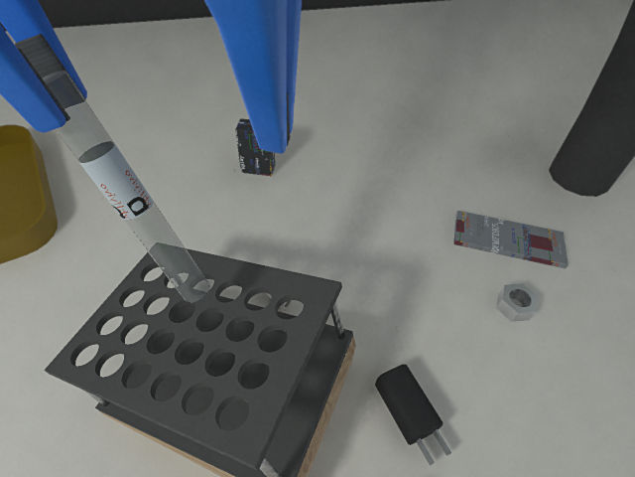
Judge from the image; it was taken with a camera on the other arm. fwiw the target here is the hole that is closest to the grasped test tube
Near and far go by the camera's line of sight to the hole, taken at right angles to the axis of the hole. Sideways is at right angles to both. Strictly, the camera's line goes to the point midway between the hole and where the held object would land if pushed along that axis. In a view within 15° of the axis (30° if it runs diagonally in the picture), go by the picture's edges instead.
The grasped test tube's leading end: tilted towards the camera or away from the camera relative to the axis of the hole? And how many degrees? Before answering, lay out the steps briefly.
If it were straight, the grasped test tube would be seen about 46° from end-on
It's seen about 51° from end-on
Its rear end leans 51 - 46 = 5° away from the camera, so its leading end points towards the camera
=> Towards, 5°
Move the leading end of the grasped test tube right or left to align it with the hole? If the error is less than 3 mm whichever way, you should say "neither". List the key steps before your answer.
Leading end at [197, 292], hole at [209, 319]
Gap along the axis ≈ 24.2 mm
Pushed straight in, it lands at [214, 318]
Its miss has a component of 4.1 px right
Scale that way ≈ 1.88 px/mm
Offset = 4.1 / 1.88 = 2.2 mm
=> neither
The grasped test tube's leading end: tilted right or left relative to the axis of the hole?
Right
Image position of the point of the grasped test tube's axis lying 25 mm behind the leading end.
[173, 258]
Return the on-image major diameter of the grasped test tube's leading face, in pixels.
26 px
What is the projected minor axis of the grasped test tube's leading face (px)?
16 px
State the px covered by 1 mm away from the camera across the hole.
1.3
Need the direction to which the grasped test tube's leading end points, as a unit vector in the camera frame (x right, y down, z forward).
[0.28, 0.71, 0.65]
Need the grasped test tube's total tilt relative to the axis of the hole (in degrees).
6°
